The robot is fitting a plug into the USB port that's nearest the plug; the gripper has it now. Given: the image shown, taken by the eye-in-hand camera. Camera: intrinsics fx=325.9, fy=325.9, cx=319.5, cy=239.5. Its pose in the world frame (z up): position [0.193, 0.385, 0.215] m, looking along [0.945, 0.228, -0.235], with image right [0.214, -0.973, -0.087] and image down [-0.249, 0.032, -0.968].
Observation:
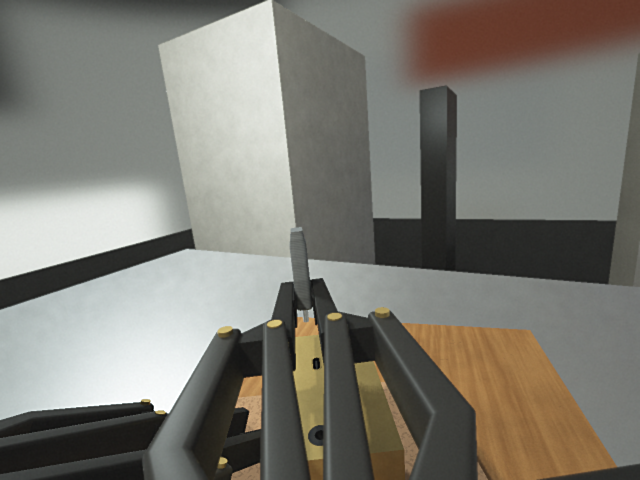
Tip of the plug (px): [306, 318]
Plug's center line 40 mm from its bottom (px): [296, 231]
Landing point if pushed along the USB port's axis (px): [310, 361]
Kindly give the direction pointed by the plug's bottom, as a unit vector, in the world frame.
[-0.03, -0.01, -1.00]
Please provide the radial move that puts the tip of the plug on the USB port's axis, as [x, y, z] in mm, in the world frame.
[-1.3, -3.0, 0.0]
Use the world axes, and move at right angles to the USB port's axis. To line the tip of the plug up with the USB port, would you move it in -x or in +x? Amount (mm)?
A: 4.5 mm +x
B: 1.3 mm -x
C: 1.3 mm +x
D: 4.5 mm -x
B
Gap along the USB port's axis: 21.9 mm
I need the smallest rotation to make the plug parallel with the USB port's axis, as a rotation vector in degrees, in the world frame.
[1, -2, 0]
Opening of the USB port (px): [316, 363]
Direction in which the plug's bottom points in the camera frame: [0.09, 0.97, 0.21]
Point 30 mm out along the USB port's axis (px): [310, 303]
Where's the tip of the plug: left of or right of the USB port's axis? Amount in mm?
Left, 2.5 mm
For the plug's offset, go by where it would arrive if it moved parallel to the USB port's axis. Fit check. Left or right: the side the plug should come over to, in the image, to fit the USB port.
Right
